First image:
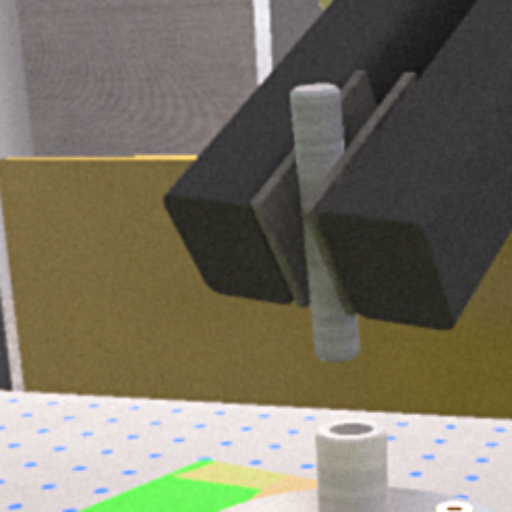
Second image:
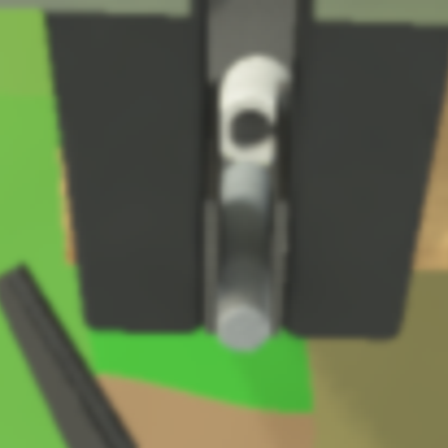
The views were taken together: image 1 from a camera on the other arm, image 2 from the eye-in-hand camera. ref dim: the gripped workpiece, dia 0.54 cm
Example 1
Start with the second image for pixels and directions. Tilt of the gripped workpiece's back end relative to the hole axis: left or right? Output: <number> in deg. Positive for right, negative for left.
5
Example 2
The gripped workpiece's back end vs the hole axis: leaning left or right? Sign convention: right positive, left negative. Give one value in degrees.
5
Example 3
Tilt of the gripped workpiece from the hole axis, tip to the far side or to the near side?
near side
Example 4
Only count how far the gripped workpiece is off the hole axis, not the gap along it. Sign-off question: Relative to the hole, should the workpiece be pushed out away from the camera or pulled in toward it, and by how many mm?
In toward the camera, 2.5 mm
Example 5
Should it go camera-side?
Yes.
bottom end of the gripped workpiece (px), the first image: (338, 355)
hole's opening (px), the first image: (351, 429)
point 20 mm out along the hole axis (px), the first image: (346, 270)
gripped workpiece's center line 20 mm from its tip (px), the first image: (323, 192)
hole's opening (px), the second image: (251, 131)
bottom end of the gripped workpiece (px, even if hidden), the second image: (246, 179)
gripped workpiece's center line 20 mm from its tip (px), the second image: (244, 271)
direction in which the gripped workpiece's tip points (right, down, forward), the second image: [-0.02, -0.60, 0.80]
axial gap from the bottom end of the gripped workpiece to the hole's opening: 10.0 mm
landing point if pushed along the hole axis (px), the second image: (251, 151)
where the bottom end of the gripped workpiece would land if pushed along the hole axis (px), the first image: (340, 434)
